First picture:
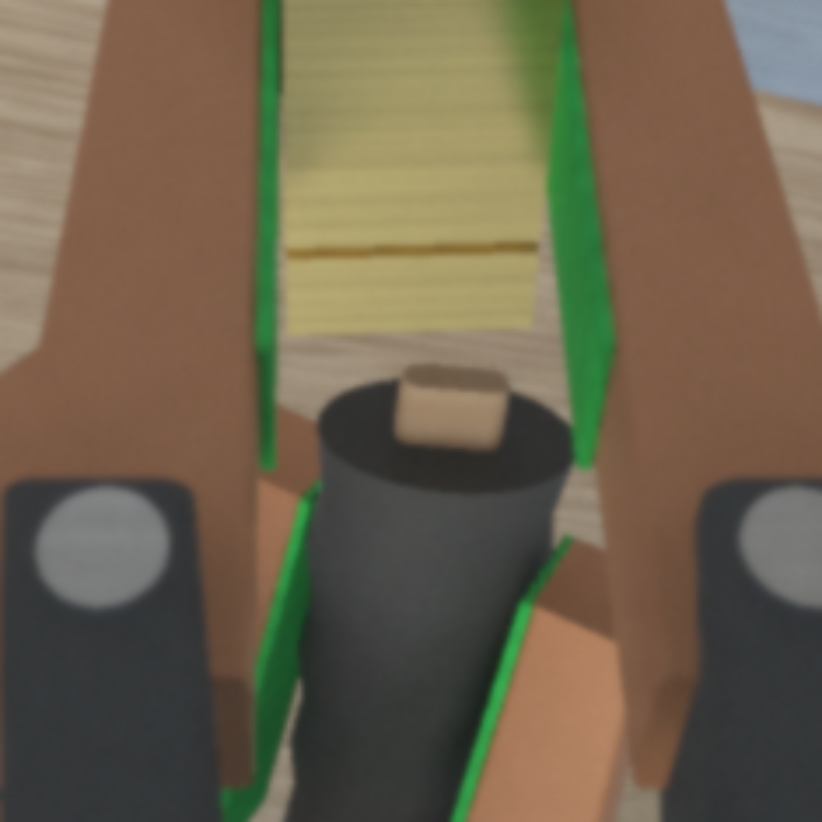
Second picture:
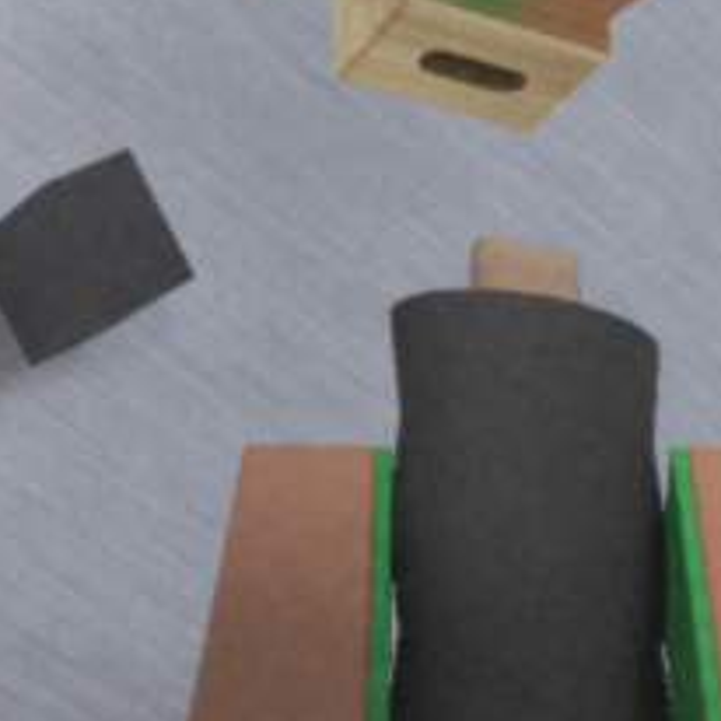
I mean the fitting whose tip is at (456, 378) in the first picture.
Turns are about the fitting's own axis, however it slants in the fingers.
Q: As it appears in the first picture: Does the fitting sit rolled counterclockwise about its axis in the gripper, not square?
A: Yes
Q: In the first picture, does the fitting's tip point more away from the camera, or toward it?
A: Toward
